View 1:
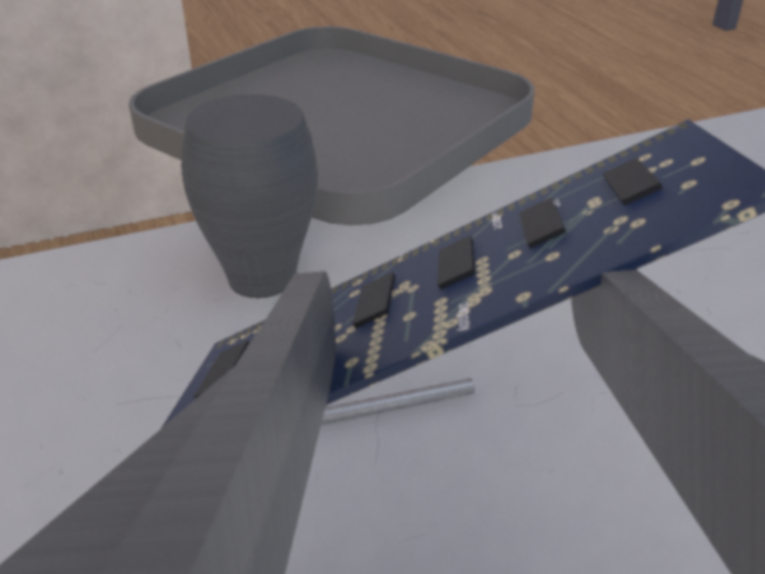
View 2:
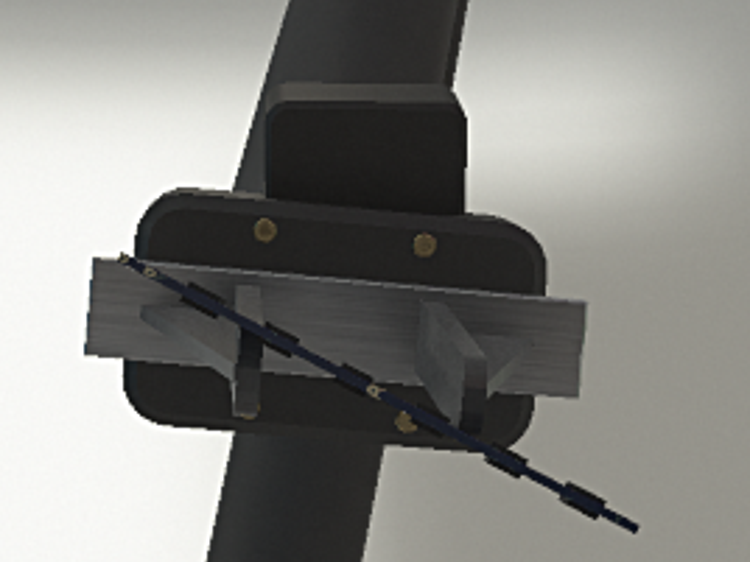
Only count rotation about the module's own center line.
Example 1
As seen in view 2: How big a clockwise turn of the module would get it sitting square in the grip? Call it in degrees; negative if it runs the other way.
-22.8
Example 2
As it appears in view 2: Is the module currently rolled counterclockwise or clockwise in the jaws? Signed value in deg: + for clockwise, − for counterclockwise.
22.8
